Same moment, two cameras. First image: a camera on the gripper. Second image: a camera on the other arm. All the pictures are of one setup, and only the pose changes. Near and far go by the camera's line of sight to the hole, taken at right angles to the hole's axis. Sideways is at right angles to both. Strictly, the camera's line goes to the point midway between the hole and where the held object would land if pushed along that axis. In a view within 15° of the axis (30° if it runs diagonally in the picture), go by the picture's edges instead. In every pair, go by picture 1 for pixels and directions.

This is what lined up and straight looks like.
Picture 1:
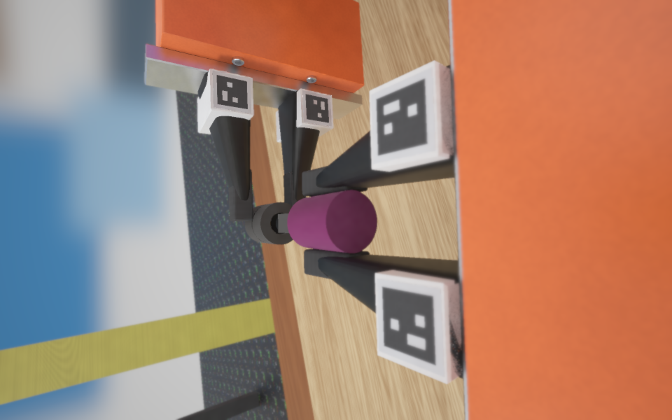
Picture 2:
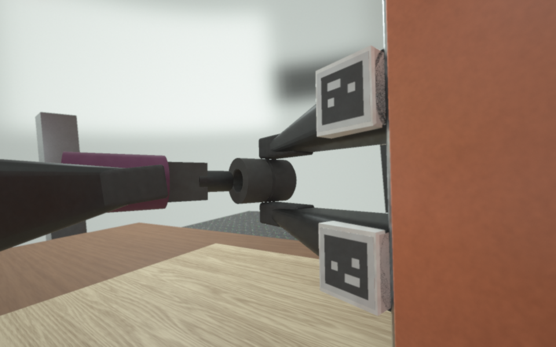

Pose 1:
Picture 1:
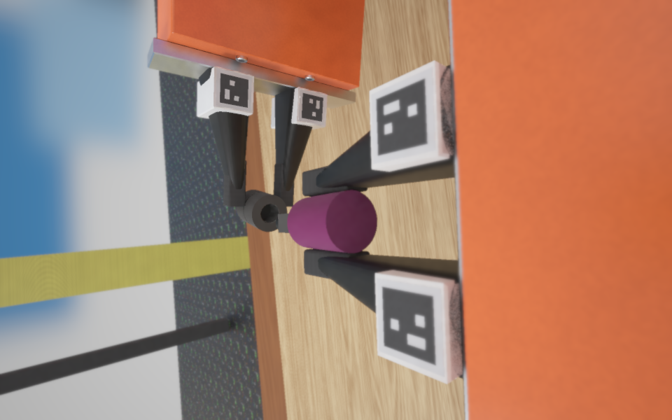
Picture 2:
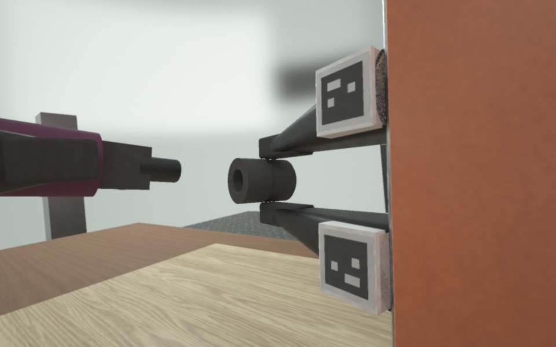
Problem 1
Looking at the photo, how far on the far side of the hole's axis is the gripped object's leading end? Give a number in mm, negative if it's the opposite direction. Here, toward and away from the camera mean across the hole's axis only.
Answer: -3.4
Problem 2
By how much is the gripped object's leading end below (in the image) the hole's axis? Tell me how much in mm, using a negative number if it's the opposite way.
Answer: +1.5

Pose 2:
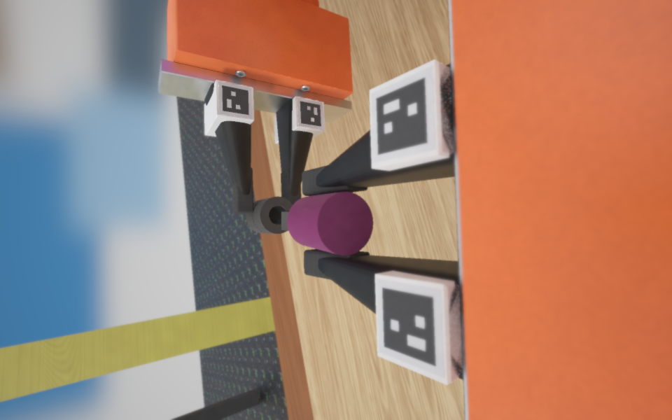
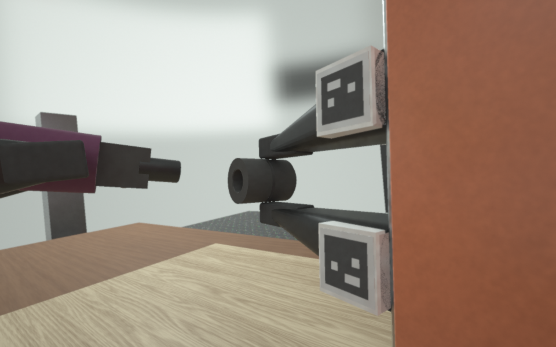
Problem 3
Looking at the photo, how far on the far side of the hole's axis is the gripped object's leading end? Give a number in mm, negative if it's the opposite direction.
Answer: -3.7
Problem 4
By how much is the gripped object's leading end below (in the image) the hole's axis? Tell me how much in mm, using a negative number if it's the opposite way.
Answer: +2.5

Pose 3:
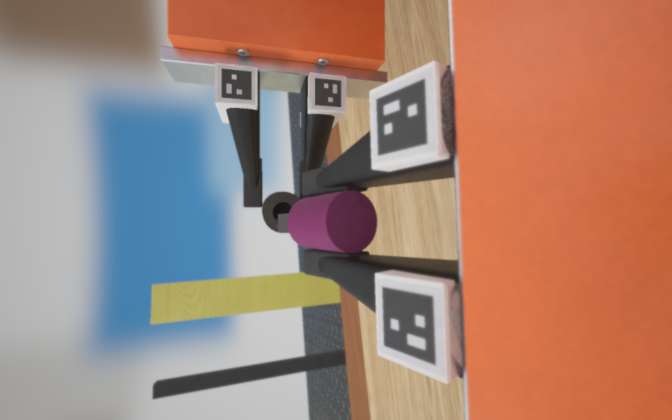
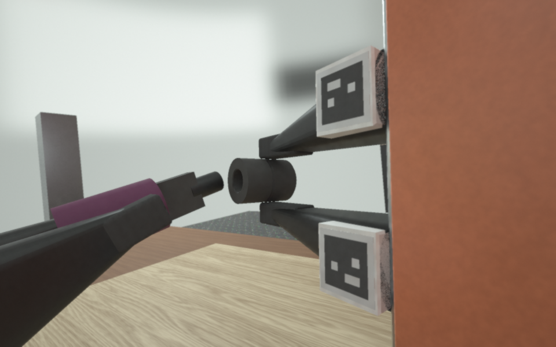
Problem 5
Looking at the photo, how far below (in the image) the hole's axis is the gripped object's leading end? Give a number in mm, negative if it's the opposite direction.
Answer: +4.2
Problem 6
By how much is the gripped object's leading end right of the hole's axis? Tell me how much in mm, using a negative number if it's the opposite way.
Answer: -0.3

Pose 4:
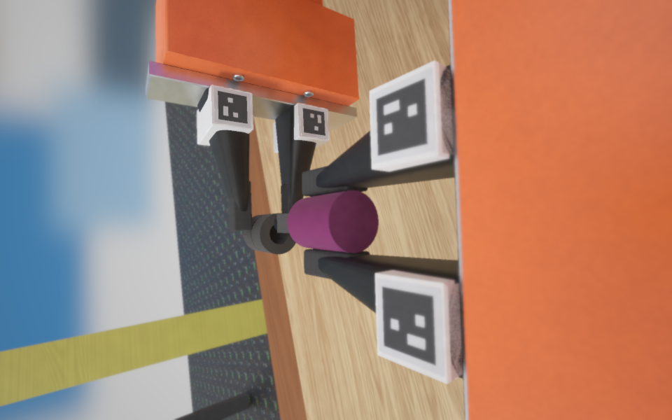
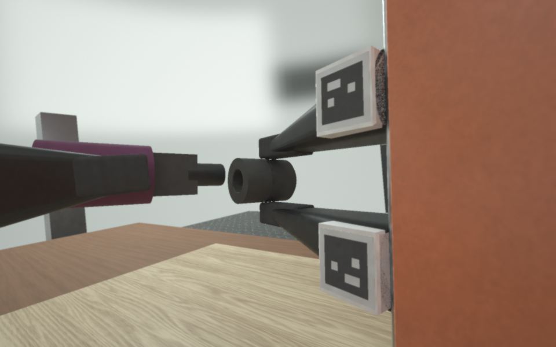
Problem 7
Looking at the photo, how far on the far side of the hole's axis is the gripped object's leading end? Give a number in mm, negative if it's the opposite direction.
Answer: -2.5
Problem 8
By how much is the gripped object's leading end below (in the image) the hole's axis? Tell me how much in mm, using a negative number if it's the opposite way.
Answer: -4.4
